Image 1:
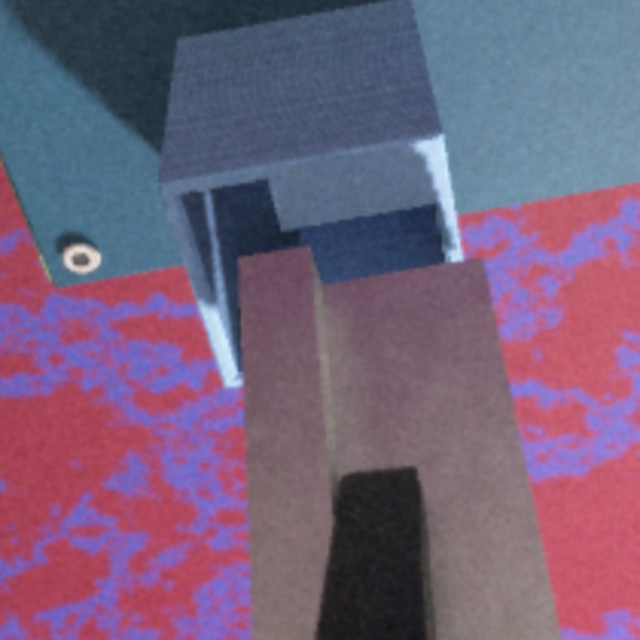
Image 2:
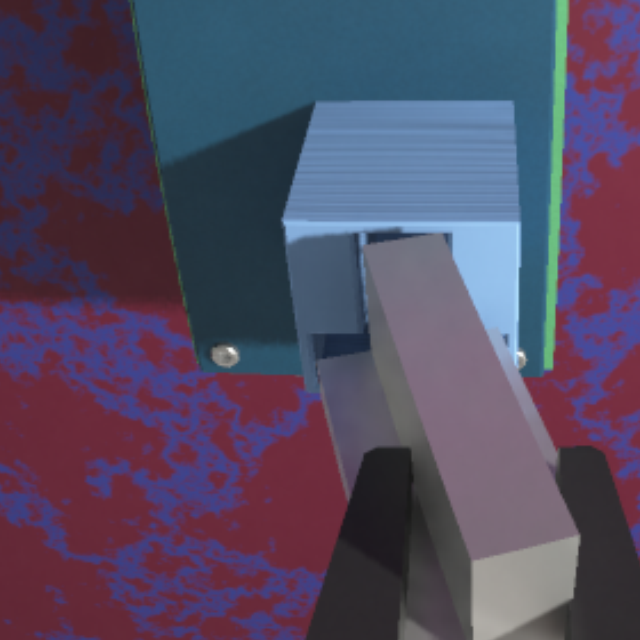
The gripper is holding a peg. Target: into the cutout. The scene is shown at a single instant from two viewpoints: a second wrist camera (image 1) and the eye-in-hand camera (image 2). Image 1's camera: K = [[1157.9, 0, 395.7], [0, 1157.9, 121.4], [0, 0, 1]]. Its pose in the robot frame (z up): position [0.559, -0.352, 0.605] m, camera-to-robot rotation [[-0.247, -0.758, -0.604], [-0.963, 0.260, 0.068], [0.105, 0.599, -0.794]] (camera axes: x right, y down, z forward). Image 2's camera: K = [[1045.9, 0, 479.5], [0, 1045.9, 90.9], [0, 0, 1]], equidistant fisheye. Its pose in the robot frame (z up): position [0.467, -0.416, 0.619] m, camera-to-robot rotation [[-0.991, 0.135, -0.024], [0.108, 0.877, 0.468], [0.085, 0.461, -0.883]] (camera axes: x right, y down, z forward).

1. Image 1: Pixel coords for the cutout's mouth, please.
(326, 270)
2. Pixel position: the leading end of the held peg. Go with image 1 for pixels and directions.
(374, 301)
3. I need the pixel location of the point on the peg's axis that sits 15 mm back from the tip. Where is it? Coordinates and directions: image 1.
(392, 440)
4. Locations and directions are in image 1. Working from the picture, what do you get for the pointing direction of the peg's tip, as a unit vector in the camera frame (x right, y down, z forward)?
[-0.12, -0.74, 0.66]
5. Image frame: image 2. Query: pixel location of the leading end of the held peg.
(406, 315)
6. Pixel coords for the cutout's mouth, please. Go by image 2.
(405, 316)
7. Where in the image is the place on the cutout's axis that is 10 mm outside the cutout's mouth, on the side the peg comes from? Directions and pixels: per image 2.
(400, 370)
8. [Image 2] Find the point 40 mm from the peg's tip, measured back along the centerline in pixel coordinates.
(508, 585)
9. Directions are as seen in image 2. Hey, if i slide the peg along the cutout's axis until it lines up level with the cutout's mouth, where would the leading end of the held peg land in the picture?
(409, 287)
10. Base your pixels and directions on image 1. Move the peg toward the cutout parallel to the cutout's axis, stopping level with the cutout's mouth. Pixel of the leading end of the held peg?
(370, 267)
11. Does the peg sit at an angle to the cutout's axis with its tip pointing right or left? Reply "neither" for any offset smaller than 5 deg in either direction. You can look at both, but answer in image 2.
left
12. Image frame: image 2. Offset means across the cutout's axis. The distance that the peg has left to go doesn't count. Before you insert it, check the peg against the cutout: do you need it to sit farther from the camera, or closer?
Farther
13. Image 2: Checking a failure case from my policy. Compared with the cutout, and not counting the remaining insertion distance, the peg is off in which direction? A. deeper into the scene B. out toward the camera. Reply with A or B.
B
